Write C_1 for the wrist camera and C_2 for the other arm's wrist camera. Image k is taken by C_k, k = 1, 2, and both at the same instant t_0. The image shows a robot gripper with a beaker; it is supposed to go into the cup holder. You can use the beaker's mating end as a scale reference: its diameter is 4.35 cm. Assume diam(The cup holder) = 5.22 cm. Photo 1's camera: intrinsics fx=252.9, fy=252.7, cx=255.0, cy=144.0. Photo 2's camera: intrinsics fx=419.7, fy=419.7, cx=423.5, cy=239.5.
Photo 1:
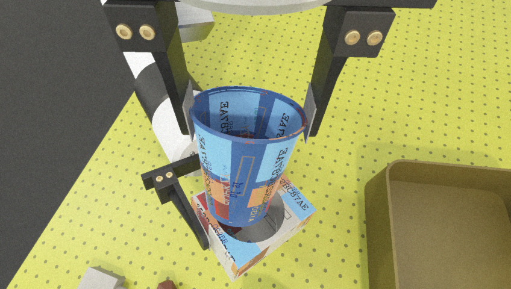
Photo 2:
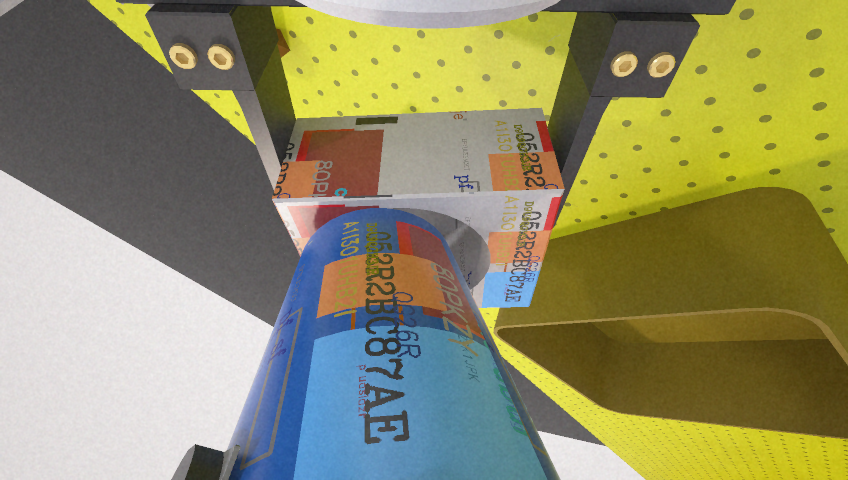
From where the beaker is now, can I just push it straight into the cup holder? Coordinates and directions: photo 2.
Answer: No. Swing the beaker's back end 6° left and 14° away from the camera, pivoting on its tip. Shift the beaker 8 mm right and 5 mm away from the camera. Then push it straight in.

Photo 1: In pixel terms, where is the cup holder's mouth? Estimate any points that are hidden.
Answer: (250, 206)

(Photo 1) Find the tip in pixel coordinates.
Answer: (238, 201)

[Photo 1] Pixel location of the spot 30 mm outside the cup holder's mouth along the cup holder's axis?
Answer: (256, 185)

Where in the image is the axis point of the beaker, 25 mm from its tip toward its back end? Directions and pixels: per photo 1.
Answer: (241, 175)

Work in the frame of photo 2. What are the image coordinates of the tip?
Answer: (377, 270)

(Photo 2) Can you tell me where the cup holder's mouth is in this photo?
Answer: (405, 264)

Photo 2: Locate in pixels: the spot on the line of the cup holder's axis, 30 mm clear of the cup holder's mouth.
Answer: (402, 358)

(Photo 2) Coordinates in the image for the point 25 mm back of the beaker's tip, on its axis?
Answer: (381, 339)

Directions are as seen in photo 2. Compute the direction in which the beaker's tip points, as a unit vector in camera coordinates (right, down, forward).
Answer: [-0.12, -0.62, 0.77]

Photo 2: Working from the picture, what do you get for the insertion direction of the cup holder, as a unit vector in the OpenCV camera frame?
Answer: [0.01, -0.79, 0.61]

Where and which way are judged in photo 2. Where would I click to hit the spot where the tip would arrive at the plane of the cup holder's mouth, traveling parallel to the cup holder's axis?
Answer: (379, 253)

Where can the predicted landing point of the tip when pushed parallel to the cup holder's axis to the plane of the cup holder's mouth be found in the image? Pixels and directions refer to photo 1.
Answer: (237, 205)
